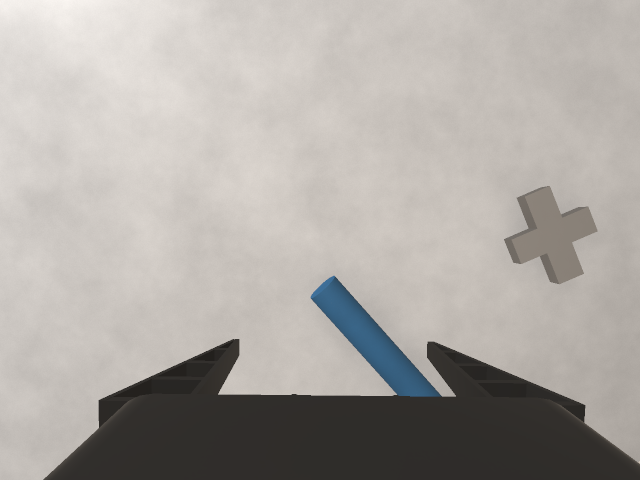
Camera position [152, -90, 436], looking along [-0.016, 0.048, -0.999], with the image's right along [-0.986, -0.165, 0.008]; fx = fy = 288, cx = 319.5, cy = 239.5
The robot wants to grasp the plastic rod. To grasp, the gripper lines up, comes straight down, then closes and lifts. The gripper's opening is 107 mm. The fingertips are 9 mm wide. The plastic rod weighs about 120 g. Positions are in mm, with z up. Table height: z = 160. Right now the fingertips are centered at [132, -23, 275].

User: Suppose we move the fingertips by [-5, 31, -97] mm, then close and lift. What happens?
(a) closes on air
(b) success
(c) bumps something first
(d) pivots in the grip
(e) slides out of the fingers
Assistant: c

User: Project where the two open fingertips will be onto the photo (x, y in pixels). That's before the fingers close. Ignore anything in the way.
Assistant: [268, 336] and [386, 337]
